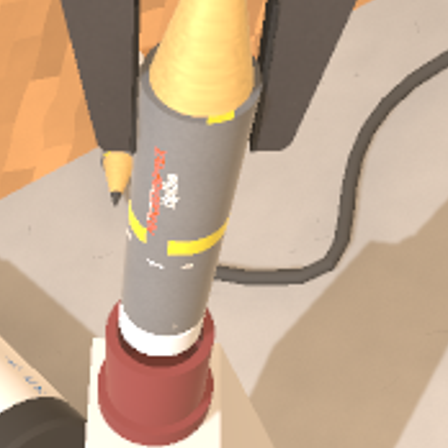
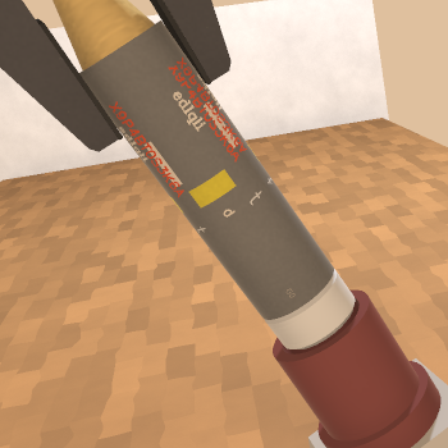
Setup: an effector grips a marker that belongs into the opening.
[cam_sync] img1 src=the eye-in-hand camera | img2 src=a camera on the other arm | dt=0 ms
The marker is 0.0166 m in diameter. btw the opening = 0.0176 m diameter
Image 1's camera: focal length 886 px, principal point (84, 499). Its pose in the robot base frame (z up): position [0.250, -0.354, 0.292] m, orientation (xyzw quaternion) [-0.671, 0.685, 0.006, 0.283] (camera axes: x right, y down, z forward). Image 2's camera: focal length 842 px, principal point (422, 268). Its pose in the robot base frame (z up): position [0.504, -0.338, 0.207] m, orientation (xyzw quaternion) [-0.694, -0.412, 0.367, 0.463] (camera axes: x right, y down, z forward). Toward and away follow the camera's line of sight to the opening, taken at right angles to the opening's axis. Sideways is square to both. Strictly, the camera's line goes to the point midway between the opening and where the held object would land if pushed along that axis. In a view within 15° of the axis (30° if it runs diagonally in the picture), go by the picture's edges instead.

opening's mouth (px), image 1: (160, 330)
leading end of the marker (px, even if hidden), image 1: (160, 323)
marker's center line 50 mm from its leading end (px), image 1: (190, 141)
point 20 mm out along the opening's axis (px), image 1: (166, 268)
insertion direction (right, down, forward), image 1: [0.03, 0.38, 0.92]
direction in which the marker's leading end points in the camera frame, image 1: [-0.01, 0.36, 0.93]
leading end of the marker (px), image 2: (321, 324)
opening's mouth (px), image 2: (320, 324)
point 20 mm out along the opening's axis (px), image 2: (266, 243)
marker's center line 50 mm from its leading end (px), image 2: (163, 108)
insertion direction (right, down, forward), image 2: [0.46, 0.79, 0.41]
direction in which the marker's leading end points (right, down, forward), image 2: [0.50, 0.77, 0.39]
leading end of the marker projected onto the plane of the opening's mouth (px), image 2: (323, 326)
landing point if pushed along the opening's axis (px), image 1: (159, 324)
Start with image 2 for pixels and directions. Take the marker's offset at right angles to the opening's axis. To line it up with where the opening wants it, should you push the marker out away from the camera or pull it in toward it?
Push out
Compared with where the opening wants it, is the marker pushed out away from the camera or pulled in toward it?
Pulled in
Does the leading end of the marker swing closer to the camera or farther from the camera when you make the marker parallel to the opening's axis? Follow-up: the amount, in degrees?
farther, 1 degree
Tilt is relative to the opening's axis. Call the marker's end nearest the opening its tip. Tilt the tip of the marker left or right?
Left
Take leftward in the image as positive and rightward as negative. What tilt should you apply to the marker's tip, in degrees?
2°
